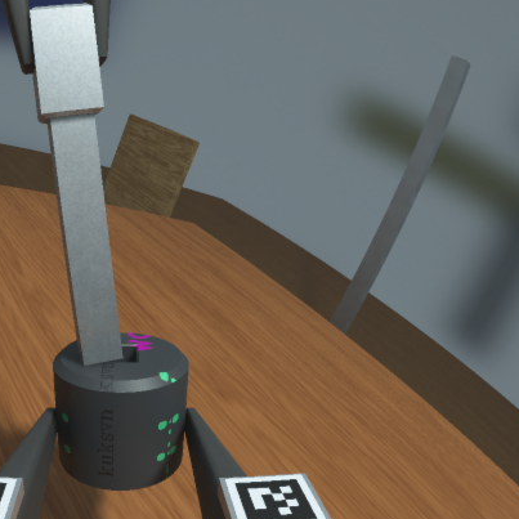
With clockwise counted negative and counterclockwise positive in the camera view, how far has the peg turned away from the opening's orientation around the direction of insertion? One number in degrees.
+13°

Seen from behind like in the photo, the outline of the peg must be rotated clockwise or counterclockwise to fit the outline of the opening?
clockwise

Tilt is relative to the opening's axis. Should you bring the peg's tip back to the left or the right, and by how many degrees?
The left, 6°

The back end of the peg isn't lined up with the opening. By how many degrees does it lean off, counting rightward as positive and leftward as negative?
-6°

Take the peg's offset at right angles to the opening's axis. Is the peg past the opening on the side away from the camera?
No

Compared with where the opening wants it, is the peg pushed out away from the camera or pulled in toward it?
Pulled in

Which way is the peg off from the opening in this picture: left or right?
left

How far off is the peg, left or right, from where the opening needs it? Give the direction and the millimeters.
3.9 mm left
